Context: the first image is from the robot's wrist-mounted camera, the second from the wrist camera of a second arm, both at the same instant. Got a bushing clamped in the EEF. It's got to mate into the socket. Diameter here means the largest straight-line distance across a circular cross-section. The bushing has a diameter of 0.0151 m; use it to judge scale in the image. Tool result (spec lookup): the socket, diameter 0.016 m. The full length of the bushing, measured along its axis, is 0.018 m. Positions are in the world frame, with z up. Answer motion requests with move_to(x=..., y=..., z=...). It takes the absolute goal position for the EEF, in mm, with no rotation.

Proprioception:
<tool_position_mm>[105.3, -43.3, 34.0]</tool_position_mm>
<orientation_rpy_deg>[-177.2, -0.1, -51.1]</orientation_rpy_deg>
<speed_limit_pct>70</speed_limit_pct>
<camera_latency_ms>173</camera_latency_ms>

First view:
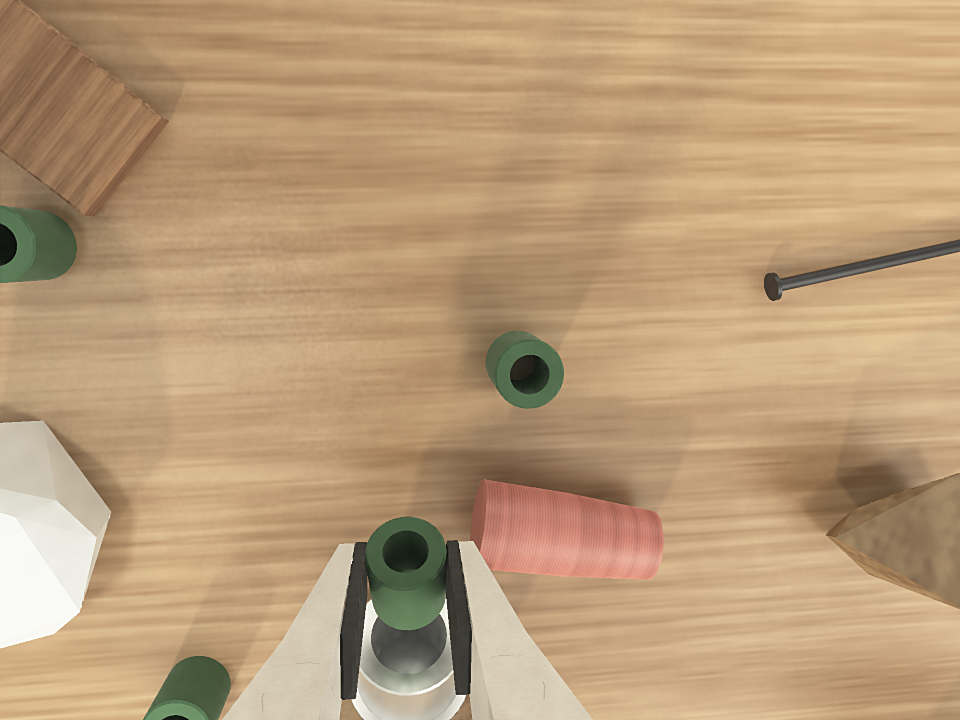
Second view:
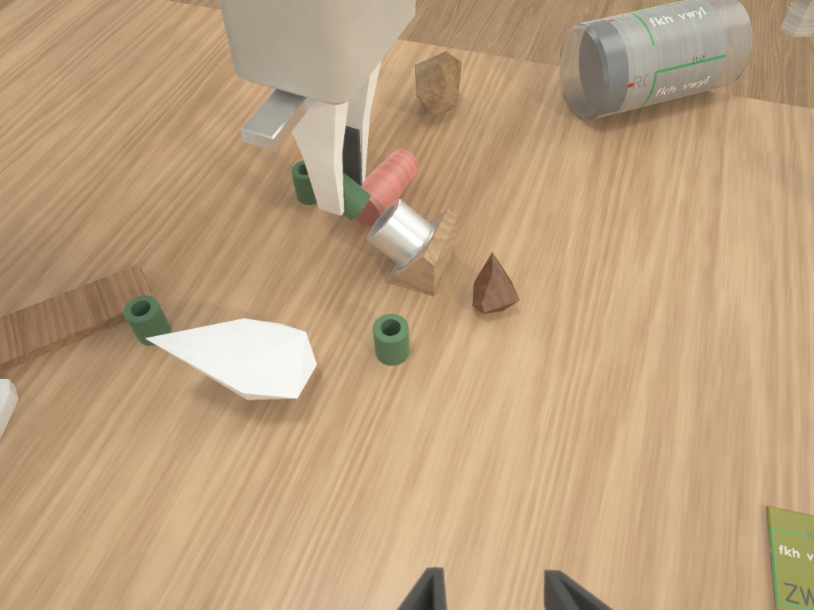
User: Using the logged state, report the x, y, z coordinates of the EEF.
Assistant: [105.3, -43.3, 34.0]
